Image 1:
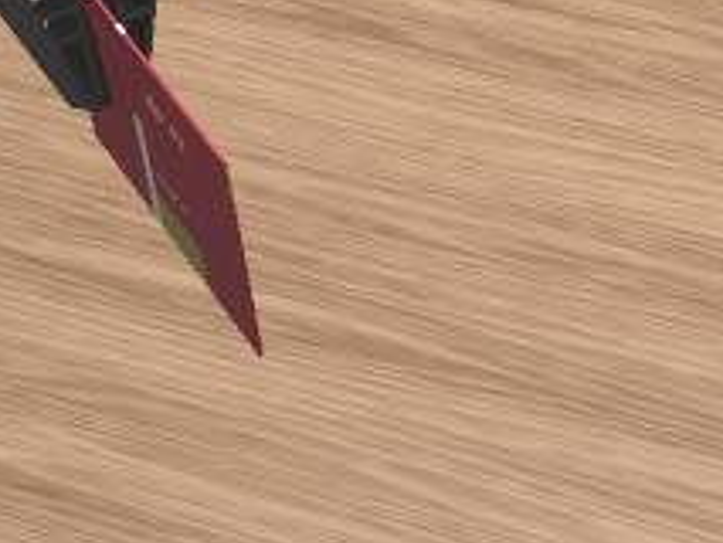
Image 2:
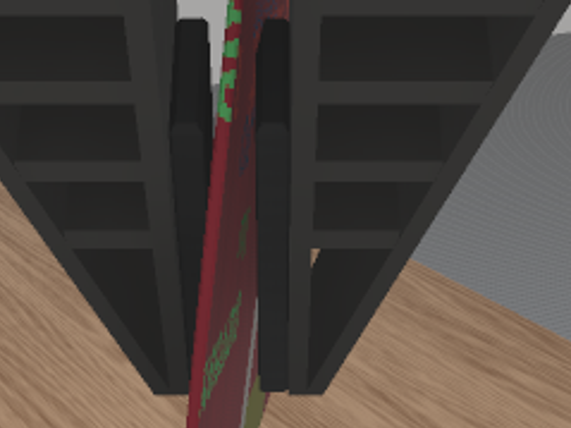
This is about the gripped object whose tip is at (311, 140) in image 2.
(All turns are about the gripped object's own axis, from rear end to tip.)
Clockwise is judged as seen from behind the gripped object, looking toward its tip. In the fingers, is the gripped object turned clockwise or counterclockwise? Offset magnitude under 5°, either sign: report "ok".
clockwise
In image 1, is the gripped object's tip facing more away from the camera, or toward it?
toward
